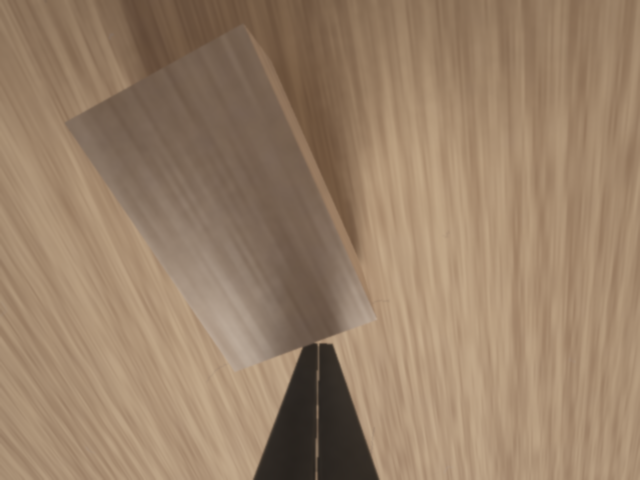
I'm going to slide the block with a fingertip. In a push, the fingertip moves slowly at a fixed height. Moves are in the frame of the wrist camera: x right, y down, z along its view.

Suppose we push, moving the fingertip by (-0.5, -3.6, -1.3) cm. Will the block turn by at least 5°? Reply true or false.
true

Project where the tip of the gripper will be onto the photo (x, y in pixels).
(300, 248)

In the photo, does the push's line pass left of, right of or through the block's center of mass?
Right of it
